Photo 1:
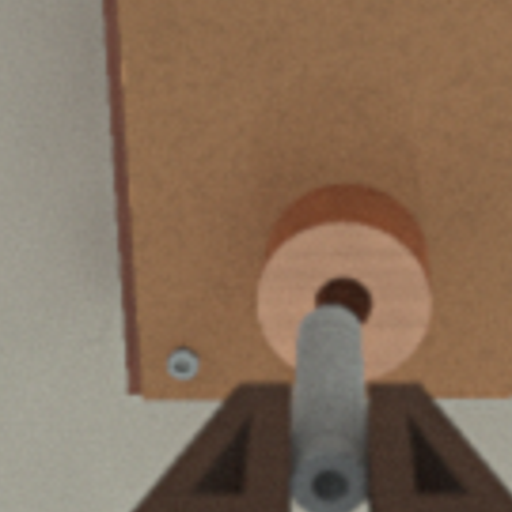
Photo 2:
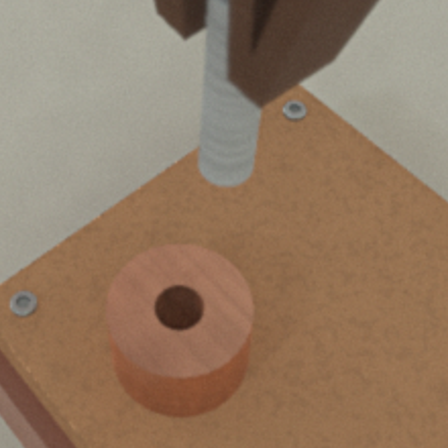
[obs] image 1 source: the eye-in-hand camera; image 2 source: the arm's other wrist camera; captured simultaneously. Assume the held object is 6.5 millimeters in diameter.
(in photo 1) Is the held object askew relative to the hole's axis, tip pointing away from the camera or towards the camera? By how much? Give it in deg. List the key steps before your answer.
If it were straight, the held object would be seen about 25° from end-on
It's seen about 25° from end-on
Its back end leans 25 - 25 = 0°
Final answer: 0°

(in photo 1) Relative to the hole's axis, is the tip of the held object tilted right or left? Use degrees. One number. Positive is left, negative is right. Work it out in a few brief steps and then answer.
Tip at (329,336)
20 mm back along its center line: (329,430)
If it were straight, that would be at (320,431)
The difference has a component of 9.0 px right
At about 11.19 px/mm, that's 9.0 / 11.19 = 0.8 mm
Its back end leans asin(0.8 / 20) = 2° that way, so its tip points left
Final answer: 2

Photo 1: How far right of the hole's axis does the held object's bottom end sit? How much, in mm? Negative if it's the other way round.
-1.2

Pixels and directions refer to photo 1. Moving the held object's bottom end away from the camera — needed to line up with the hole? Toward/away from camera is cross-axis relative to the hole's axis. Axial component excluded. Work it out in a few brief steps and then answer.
Photo 1: tip at (329,336), hole at (343,303)
Photo 2: tip at (225,163), hole at (179,307)
Let g be the gap along the axis, d the offset away from photo 1's camera, and s the offset to the right in photo 1
s ≈ -1.2 mm
In photo 1 it looks 3.3 mm out along the axis: 0.41 g + 0.91 d + 0.01 s = 3.3
In photo 2 it looks 16.6 mm out along the axis: 0.47 g - 0.48 d - 0.74 s = 16.6
Solving: g = 25.4 mm, d = -7.8 mm
Final answer: Yes
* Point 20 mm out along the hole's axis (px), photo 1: (337,382)
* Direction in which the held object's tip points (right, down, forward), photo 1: [0.00, -0.24, 0.97]
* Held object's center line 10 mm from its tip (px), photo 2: (230,112)
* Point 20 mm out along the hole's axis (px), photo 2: (177,227)
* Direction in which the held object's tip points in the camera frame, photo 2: [0.02, 0.63, 0.78]
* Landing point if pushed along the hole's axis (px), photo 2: (220,272)
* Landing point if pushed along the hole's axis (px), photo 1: (338,240)

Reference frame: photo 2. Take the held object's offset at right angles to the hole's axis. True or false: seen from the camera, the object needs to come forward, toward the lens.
True

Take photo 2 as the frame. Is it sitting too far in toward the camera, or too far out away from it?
Too far out away from it
